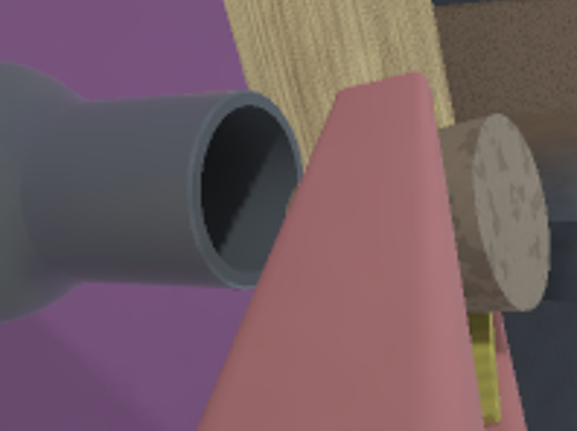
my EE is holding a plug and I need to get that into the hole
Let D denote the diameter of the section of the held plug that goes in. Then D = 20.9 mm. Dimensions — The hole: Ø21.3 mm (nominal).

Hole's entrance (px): (253, 188)
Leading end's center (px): (322, 240)
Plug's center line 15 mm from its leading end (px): (430, 223)
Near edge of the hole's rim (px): (200, 186)
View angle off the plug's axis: 58°
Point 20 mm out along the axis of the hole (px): (395, 187)
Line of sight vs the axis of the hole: 55°
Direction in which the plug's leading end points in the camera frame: [-0.88, 0.19, 0.43]
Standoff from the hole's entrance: 0.0090 m
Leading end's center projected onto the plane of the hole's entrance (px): (261, 239)

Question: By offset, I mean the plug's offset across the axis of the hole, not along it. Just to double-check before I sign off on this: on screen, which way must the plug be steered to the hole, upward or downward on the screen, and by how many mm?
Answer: Upward, 6.4 mm

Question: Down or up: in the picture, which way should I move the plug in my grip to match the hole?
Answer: up

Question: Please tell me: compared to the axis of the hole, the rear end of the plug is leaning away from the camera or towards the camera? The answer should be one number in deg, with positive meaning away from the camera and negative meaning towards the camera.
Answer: -2

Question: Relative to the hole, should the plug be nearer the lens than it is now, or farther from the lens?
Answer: Nearer

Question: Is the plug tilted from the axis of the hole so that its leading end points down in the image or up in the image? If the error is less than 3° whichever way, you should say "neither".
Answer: Down
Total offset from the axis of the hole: 0.0067 m
